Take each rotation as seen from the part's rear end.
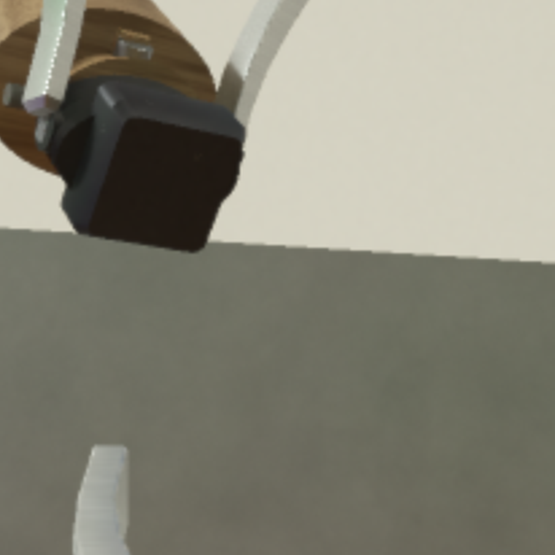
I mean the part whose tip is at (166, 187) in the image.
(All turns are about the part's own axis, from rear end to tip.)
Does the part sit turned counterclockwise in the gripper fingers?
no
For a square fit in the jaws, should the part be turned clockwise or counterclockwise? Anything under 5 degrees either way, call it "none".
counterclockwise
